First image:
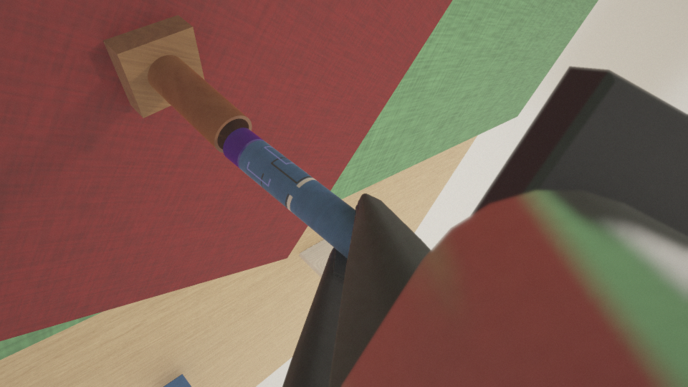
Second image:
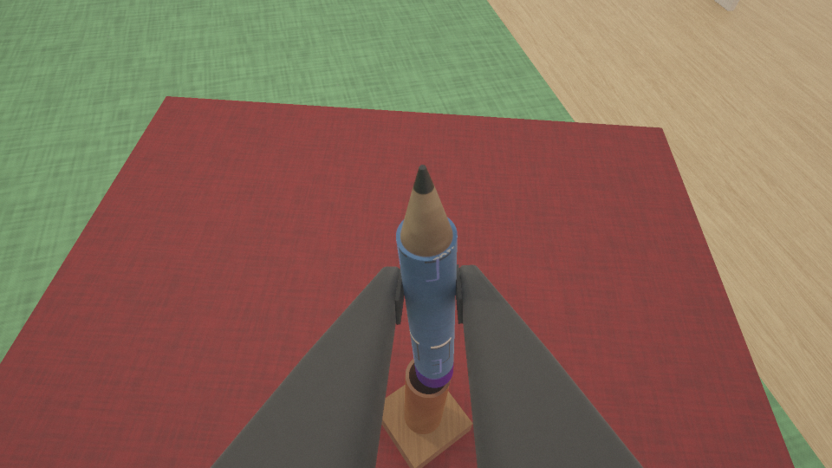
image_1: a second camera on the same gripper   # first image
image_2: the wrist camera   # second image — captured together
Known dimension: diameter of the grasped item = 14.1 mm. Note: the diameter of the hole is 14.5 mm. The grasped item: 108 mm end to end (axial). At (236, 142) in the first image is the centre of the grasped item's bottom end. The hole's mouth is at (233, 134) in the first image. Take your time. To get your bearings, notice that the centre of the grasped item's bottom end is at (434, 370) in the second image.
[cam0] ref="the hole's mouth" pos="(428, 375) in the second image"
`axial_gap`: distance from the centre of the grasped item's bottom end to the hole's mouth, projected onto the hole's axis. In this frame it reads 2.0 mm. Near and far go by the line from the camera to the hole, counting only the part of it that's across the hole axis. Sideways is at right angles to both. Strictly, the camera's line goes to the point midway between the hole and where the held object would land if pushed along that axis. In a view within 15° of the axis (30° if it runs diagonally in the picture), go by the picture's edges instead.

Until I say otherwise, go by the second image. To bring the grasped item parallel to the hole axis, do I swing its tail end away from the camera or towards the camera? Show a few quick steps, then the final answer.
Leading end at (434, 370)
50 mm back along its center line: (430, 308)
If it were straight, that would be at (444, 303)
The difference has a component of 6.2 px towards the camera
At about 3.01 px/mm, that's 6.2 / 3.01 = 2.1 mm
Its tail end leans asin(2.1 / 50) = 2° that way, so its leading end points away from the camera
Final answer: away
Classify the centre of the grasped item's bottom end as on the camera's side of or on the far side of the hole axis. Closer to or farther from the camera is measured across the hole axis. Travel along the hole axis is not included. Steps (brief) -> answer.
The second image: leading end at (434, 370), hole at (428, 375)
The first image: leading end at (236, 142), hole at (233, 134)
Let g be the gap along the axis, d the offset away from the second image's camera, and s the offset to the right in the second image
s ≈ 2.1 mm
In the second image it looks 2.2 mm out along the axis: 0.37 g + 0.93 d - 0.01 s = 2.2
In the first image it looks 2.9 mm out along the axis: 0.78 g + 0.59 d + 0.2 s = 2.9
Solving: g = 2.0 mm, d = 1.6 mm
Final answer: far side
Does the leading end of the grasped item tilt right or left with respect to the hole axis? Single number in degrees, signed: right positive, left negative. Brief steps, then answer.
Leading end at (434, 370)
50 mm back along its center line: (430, 308)
If it were straight, that would be at (444, 303)
The difference has a component of 13.2 px left
At about 3.44 px/mm, that's 13.2 / 3.44 = 3.8 mm
Its tail end leans asin(3.8 / 50) = 4° that way, so its leading end points right
Final answer: +4
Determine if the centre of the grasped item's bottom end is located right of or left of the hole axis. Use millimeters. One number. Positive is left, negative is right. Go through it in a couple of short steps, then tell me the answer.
Leading end at (434, 370), hole at (428, 375)
Gap along the axis ≈ 2.0 mm
Pushed straight in, it lands at (434, 372)
Its miss has a component of 5.5 px right
Scale that way ≈ 2.65 px/mm
Offset = 5.5 / 2.65 = 2.1 mm
Final answer: -2.1
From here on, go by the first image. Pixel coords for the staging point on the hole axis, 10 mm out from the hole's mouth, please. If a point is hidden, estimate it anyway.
(249, 149)
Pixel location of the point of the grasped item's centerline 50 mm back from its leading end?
(327, 215)
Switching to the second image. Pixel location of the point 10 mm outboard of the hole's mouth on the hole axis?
(429, 364)
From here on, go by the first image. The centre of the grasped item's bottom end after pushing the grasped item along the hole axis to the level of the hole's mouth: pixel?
(233, 139)
